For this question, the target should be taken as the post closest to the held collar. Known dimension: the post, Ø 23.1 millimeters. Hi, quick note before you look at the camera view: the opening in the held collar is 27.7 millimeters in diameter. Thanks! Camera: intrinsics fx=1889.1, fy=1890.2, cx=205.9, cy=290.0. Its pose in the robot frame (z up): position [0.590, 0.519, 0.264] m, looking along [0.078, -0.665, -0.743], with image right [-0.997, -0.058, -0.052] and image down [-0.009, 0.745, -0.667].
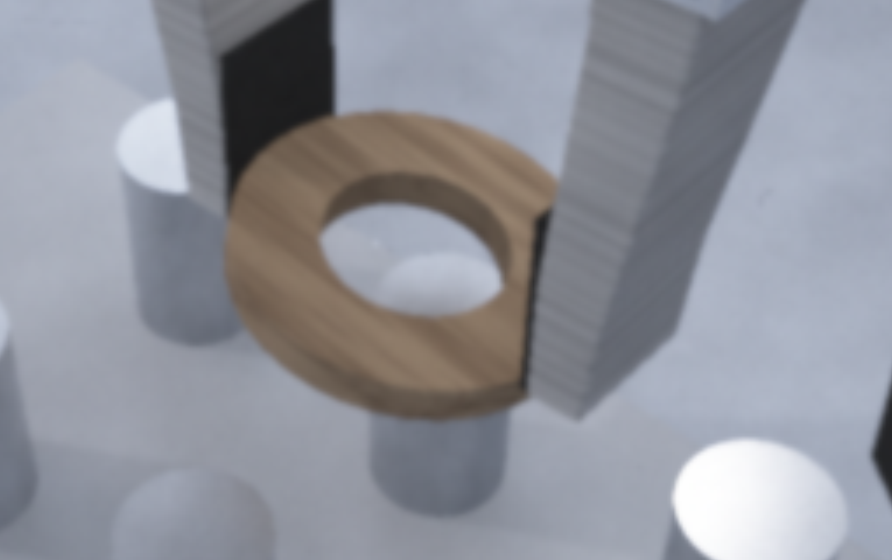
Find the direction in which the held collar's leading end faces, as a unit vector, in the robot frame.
[0.16, 0.00, -0.99]

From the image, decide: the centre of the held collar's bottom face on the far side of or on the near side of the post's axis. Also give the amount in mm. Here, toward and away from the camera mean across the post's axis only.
Near side, 8.3 mm

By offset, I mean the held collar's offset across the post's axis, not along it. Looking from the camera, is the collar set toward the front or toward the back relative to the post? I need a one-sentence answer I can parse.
It is set toward the front.

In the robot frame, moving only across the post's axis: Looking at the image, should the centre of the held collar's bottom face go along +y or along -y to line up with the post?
-y

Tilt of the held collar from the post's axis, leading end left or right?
Left

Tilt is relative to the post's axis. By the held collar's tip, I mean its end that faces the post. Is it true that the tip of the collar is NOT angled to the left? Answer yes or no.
no

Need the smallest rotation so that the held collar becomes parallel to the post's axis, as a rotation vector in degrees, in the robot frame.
[0, 9, 0]

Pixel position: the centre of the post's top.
[446, 308]

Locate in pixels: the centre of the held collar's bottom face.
[407, 274]

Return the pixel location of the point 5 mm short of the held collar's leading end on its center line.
[413, 251]

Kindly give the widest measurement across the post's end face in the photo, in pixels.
151 px

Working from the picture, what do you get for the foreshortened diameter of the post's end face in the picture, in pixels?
112 px

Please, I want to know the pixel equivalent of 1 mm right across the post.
6.6

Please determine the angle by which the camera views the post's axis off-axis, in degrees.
41 deg

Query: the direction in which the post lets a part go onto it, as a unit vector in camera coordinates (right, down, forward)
[0.05, 0.67, 0.74]

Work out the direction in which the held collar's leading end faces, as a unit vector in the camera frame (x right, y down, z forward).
[-0.11, 0.65, 0.75]

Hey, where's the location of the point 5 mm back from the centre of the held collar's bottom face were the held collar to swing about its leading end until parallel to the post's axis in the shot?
[407, 250]

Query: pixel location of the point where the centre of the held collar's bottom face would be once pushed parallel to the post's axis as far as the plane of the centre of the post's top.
[404, 347]

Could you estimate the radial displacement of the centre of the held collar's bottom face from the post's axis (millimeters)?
10.3 mm
